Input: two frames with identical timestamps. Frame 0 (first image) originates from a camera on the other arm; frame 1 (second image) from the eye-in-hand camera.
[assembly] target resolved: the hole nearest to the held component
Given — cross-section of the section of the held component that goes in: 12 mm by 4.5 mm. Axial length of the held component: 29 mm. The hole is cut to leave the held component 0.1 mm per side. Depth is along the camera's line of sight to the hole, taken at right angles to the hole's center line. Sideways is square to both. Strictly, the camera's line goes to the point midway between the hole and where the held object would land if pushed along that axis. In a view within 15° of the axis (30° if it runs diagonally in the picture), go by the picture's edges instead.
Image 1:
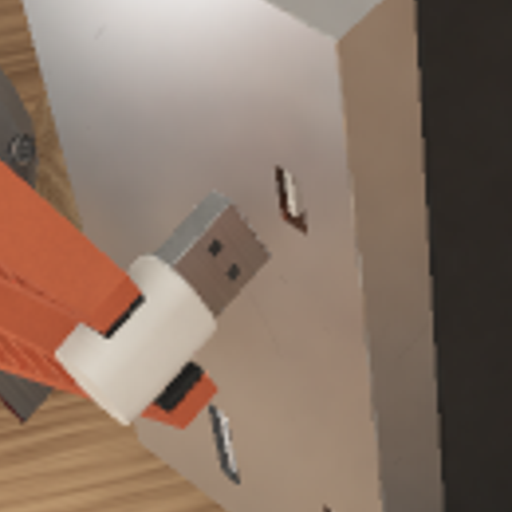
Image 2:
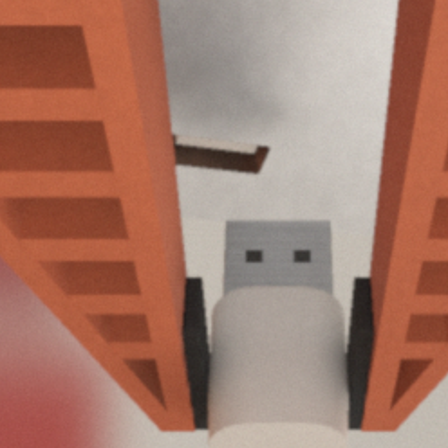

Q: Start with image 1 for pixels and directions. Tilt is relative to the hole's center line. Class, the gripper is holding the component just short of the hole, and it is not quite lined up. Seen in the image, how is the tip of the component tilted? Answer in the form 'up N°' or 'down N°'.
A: up 4°
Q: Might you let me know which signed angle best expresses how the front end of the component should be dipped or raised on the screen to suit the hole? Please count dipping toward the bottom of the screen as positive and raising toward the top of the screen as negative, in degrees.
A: +4°
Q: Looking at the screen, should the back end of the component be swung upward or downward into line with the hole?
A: upward
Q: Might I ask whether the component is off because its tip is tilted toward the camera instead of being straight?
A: Yes
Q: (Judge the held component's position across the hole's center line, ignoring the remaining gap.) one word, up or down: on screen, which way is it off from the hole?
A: up
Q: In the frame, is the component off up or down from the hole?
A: up
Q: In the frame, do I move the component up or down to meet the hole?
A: down
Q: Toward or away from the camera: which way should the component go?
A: Away from the camera
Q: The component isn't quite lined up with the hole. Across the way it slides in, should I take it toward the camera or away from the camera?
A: away
